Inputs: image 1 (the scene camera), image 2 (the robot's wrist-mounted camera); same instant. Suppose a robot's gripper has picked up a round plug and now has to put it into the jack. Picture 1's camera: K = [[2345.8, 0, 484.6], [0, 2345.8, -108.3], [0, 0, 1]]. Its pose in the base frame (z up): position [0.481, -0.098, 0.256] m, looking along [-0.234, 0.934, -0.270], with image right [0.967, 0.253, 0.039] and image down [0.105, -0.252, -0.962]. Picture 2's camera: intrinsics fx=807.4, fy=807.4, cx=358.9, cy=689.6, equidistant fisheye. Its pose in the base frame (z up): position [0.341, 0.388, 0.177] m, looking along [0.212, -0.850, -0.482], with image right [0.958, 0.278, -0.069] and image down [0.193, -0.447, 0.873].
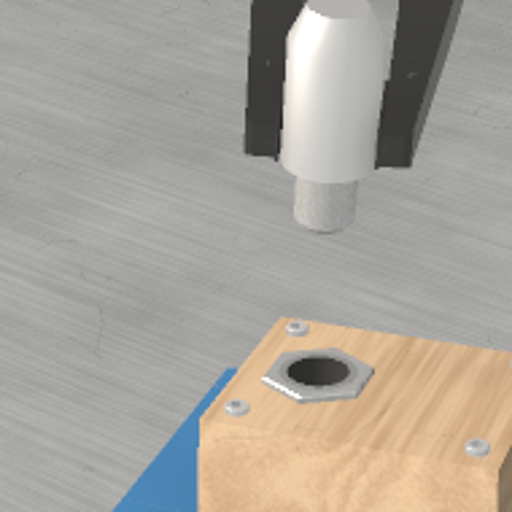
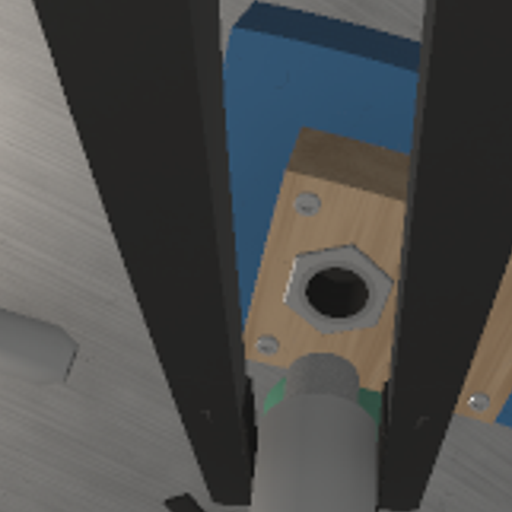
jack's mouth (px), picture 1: (318, 371)
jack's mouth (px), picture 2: (337, 293)
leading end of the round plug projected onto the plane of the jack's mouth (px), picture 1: (321, 362)
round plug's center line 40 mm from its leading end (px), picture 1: (336, 37)
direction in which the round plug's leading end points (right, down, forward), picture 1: [-0.08, 0.92, 0.38]
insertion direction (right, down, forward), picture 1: [-0.04, 0.96, 0.27]
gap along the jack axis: 30 mm
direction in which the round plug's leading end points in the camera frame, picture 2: [0.03, -0.93, 0.38]
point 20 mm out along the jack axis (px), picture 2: (327, 353)
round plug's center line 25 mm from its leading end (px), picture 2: (314, 489)

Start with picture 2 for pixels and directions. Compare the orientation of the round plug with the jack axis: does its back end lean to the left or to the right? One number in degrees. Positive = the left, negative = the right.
-3
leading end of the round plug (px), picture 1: (324, 223)

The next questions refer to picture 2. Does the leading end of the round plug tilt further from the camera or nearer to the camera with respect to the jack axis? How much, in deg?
nearer, 6 degrees

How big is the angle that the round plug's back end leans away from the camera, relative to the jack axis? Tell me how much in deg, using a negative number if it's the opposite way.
+6
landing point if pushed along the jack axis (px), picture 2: (338, 277)
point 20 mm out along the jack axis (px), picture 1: (320, 277)
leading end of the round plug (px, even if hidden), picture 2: (323, 370)

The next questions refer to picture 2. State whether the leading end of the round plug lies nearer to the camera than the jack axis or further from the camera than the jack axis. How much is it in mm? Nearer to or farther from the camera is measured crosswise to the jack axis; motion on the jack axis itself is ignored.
nearer, 4 mm

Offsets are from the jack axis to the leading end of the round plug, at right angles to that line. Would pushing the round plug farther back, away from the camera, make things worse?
No

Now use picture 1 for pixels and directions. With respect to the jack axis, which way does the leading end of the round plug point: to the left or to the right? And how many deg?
left, 2 degrees

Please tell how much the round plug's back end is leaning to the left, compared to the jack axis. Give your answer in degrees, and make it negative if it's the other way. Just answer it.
-2

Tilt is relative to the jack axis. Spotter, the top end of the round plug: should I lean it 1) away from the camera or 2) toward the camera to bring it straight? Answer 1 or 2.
1
